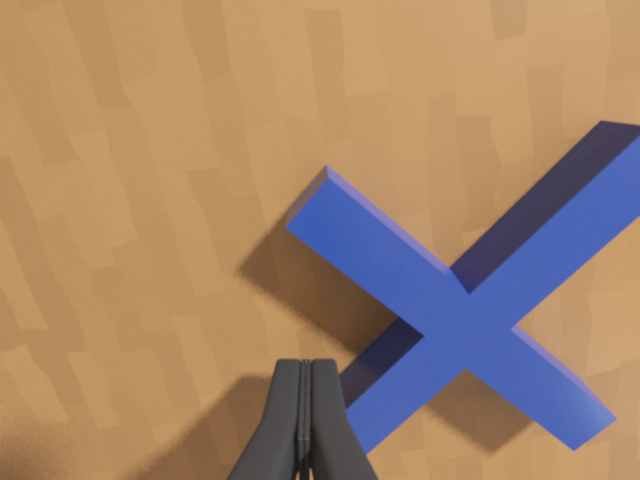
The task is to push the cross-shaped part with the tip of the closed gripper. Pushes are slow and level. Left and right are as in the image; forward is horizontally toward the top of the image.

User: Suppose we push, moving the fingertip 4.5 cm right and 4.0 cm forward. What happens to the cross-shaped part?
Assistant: It slides, and turns clockwise by about 20° (seen from above).
